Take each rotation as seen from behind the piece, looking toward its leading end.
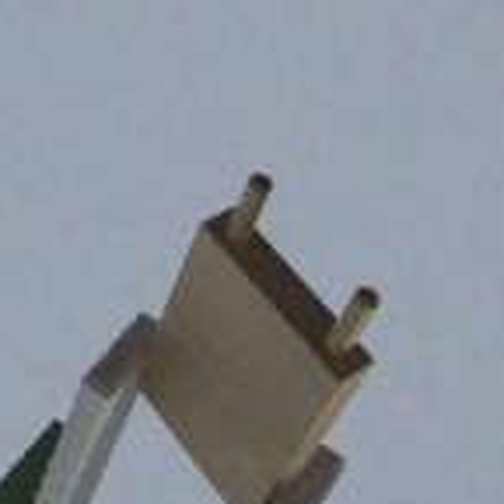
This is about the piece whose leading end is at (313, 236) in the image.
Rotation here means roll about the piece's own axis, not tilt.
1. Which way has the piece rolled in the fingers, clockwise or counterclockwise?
Counterclockwise
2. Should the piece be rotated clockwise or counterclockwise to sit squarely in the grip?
Clockwise
